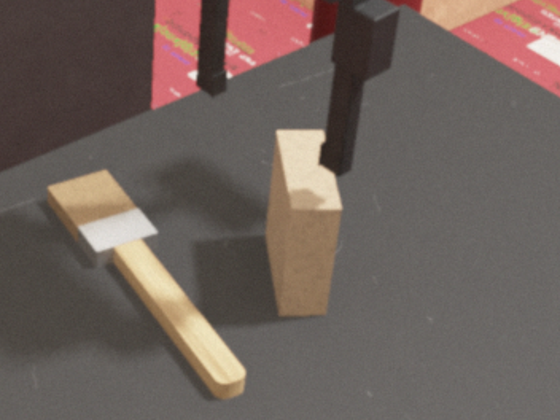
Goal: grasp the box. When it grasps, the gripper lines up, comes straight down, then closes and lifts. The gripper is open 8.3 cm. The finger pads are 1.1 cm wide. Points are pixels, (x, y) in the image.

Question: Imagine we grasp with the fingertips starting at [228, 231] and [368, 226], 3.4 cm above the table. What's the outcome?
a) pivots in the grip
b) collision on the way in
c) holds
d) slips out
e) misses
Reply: c
